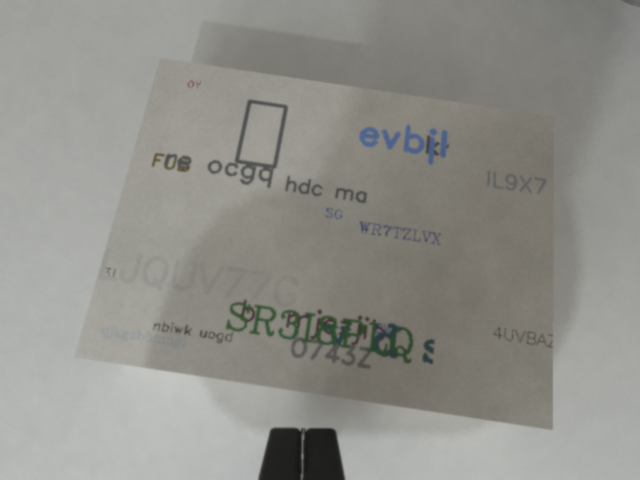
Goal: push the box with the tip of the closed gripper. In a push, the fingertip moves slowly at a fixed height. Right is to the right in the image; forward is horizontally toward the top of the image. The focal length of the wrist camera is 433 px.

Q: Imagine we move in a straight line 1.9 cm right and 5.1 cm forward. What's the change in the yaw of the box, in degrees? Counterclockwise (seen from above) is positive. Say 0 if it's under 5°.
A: 12

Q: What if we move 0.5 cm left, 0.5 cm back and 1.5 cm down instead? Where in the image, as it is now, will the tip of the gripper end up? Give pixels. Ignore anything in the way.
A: [287, 460]

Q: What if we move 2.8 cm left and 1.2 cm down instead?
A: [221, 446]
